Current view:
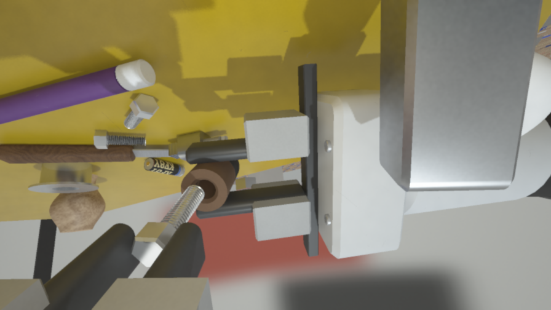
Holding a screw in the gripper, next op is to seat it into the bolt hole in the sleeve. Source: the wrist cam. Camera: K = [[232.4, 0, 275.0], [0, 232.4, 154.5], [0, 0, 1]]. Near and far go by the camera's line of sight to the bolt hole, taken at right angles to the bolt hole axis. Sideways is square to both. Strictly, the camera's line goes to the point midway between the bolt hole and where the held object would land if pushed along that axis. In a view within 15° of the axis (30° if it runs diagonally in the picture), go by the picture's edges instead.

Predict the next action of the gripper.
Tilt the screw's back end 9.6° nearer to the camera, pivoting on its tip. Shift the screw 2.4 mm to the right and 2.3 mm nearer to the camera. Then push it straight in.
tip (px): (196, 192)
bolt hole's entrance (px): (204, 190)
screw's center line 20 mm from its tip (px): (172, 224)
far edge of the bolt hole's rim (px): (198, 198)
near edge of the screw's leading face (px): (200, 186)
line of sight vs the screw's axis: 42.5°
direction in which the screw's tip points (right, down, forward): [0.11, -0.43, 0.90]
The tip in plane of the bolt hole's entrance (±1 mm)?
yes
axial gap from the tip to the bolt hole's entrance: 0.8 mm
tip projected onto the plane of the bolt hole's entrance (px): (196, 191)
